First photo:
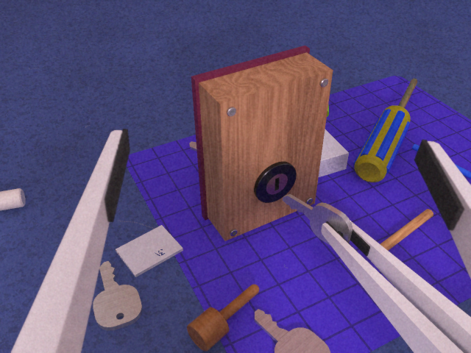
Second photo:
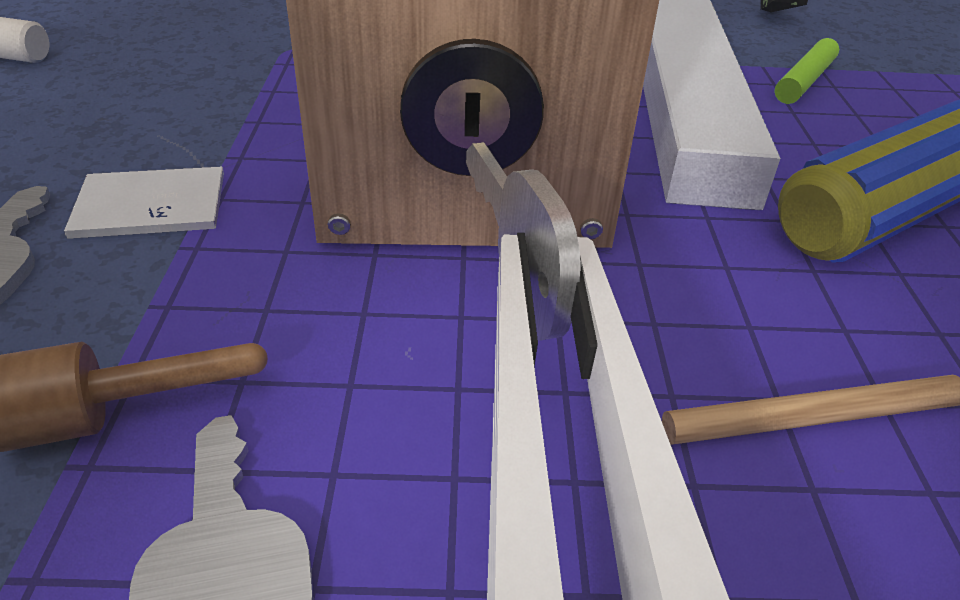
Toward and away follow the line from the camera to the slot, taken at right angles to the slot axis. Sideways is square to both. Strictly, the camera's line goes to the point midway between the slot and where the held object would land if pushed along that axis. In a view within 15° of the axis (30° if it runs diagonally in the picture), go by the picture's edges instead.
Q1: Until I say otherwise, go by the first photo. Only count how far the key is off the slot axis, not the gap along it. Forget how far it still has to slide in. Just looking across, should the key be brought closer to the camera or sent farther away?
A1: closer
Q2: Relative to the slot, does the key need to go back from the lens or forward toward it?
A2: Forward toward the lens, 4 mm.
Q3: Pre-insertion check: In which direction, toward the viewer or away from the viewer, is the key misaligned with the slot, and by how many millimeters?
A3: Away from the viewer, 4 mm
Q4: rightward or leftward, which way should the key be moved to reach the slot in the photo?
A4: rightward
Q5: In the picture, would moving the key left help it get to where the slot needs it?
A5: No
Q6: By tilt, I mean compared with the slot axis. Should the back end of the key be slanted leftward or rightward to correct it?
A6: It should be slanted leftward.
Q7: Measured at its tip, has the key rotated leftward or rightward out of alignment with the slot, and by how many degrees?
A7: Leftward, 14°
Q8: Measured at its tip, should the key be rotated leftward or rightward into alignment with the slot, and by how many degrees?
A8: Rightward, 14°
